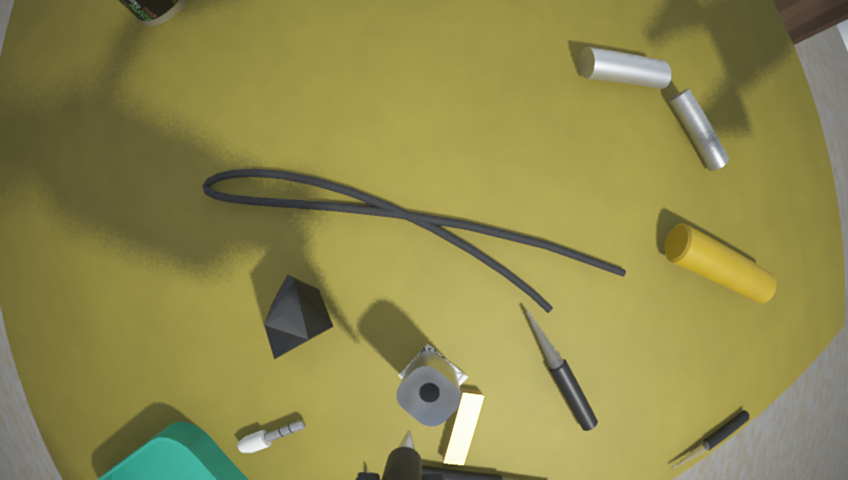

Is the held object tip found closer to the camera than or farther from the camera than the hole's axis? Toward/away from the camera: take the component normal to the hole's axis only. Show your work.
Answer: Leading end at (409, 431), hole at (429, 392)
Gap along the axis ≈ 7.7 mm
Pushed straight in, it lands at (410, 426)
Its miss has a component of 36.3 px farther from the camera
Scale that way ≈ 1.9 px/mm
Offset = 36.3 / 1.9 = 19.1 mm
Final answer: farther

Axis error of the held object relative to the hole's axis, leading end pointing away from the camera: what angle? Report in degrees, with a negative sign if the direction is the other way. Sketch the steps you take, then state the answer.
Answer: If it were straight, the held object would be seen about 22° from end-on
It's seen about 16° from end-on
Its back end leans 22 - 16 = 6° closer to the camera, so its leading end points farther from the camera
Final answer: 6

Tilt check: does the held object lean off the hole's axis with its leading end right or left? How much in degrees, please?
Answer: 2° left

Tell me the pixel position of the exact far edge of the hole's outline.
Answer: (427, 402)

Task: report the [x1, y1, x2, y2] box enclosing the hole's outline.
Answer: [418, 382, 440, 402]

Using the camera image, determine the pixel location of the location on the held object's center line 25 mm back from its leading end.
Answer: (406, 447)

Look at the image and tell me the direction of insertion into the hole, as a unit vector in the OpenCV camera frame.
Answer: [0.05, 0.13, 0.99]
